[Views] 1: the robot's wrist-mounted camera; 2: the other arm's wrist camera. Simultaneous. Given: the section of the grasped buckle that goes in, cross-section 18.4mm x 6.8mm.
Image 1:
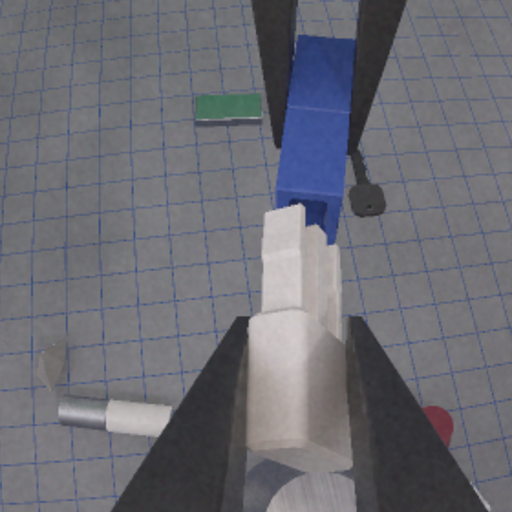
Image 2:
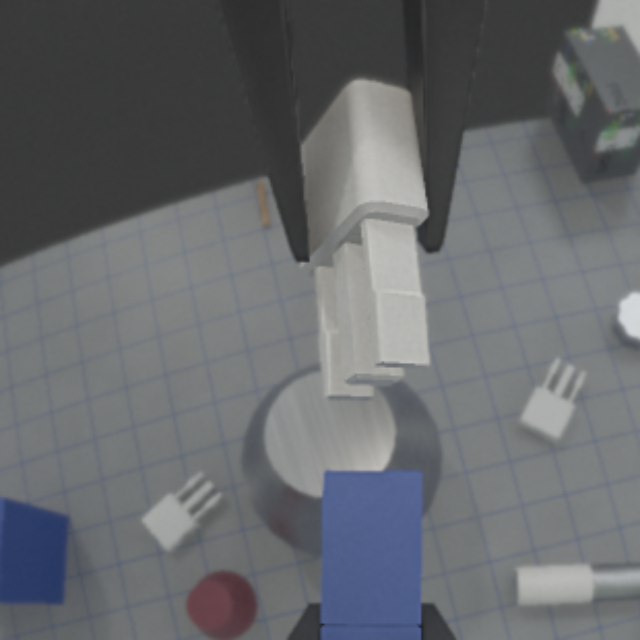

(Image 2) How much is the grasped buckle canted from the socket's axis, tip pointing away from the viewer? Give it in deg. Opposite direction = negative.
+1

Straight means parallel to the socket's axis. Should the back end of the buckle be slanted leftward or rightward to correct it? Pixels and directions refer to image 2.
It should be slanted rightward.

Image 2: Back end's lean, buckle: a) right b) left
b

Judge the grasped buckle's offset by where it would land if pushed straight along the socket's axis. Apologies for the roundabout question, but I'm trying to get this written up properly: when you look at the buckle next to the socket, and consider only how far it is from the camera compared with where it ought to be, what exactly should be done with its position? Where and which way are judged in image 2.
Move it farther from the camera

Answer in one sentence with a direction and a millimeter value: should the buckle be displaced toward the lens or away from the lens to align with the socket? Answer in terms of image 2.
It should be displaced 15.9 mm away from the lens.

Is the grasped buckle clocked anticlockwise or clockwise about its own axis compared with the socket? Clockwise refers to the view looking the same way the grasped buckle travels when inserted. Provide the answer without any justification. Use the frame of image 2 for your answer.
Anticlockwise

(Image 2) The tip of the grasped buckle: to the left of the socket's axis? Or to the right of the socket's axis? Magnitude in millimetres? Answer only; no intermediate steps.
0.0 mm

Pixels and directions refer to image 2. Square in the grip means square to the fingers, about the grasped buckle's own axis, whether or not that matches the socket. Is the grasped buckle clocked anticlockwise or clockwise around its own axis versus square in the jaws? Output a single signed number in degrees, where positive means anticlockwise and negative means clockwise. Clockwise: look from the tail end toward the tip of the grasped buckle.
+25

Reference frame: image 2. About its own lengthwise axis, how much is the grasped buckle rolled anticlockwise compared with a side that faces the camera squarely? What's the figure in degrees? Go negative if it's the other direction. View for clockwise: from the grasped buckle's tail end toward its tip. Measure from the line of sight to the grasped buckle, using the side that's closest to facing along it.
+28
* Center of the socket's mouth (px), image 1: [306, 224]
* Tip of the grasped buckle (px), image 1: [303, 231]
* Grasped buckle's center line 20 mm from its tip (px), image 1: [303, 340]
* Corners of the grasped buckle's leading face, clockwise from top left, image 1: [263, 212], [301, 203], [339, 248], [305, 255]
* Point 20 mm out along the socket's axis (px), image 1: [296, 316]
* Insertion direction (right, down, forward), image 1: [0.09, -0.89, 0.45]
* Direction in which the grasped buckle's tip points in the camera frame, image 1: [0.00, -0.89, 0.46]
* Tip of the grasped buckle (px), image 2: [374, 382]
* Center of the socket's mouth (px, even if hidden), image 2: [373, 484]
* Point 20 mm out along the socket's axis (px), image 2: [374, 352]
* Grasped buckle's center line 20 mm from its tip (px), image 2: [360, 240]
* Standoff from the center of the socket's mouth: 10.5 mm
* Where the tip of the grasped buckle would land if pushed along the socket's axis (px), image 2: [373, 464]
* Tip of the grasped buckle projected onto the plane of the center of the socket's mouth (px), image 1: [309, 180]

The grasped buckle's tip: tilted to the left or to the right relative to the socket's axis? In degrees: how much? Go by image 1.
5° left

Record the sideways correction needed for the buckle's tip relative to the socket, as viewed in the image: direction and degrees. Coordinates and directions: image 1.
Right, 5°
